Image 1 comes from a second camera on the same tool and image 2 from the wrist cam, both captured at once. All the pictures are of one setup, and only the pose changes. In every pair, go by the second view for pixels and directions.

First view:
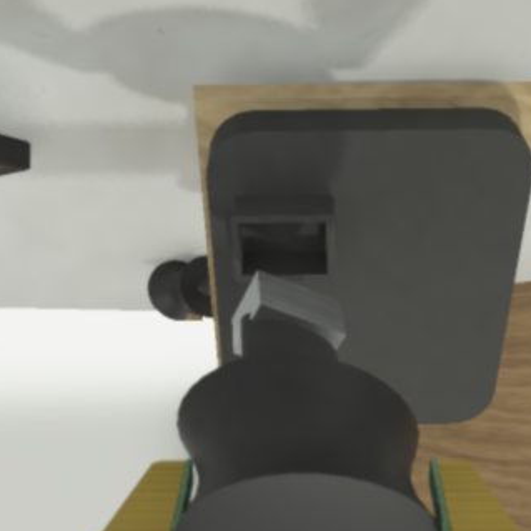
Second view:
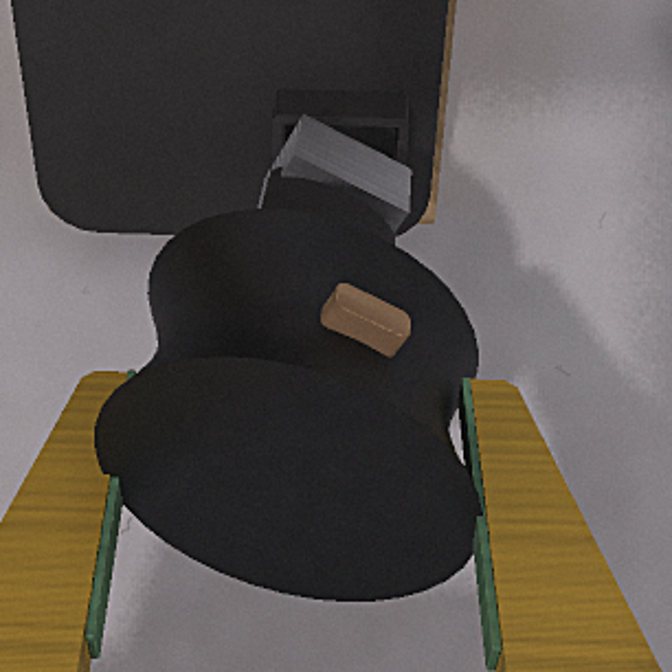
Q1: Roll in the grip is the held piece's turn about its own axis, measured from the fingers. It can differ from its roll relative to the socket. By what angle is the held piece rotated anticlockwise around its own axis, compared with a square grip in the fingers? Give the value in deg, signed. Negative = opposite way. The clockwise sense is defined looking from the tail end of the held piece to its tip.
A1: -26.8
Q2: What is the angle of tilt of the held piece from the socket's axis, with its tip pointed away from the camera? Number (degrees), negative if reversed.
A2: 0.1
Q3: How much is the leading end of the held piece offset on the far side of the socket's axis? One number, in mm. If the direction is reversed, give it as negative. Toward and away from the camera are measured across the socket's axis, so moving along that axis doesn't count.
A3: -6
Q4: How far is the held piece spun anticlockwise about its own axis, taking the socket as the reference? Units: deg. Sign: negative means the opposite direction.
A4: -26.8
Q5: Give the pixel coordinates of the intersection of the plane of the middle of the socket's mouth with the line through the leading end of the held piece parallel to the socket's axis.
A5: (339, 127)
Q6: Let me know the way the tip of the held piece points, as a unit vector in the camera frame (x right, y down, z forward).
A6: [0.14, -0.58, 0.80]

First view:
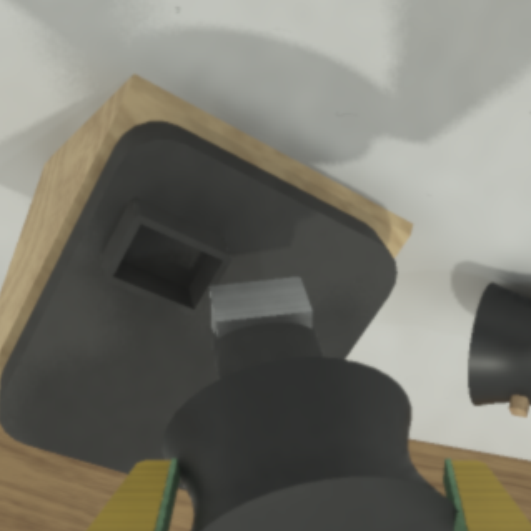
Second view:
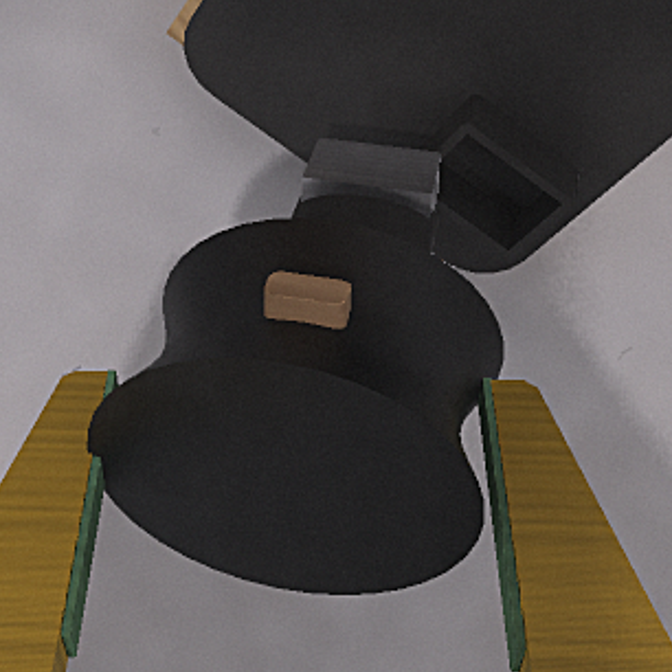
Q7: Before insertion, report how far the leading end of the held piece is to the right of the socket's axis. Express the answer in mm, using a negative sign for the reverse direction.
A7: -17
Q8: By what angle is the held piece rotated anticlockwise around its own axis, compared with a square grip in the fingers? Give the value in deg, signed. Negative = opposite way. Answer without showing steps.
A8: -0.7
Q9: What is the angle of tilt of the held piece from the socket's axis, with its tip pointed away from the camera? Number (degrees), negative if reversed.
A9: 5.1
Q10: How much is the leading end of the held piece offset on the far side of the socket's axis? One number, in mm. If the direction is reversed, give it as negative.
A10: -3
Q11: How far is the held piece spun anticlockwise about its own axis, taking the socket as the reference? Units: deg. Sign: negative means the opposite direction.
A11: 33.1
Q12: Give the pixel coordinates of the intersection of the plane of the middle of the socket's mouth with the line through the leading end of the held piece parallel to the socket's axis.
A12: (390, 147)
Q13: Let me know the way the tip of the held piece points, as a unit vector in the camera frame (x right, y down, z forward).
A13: [0.24, -0.56, 0.80]
